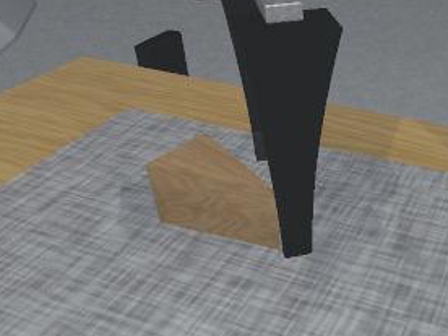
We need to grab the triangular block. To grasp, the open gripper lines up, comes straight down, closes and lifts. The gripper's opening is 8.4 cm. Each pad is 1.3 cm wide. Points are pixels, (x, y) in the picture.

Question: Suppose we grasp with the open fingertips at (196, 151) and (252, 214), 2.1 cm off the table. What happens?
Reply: A finger hits the triangular block on the way in.
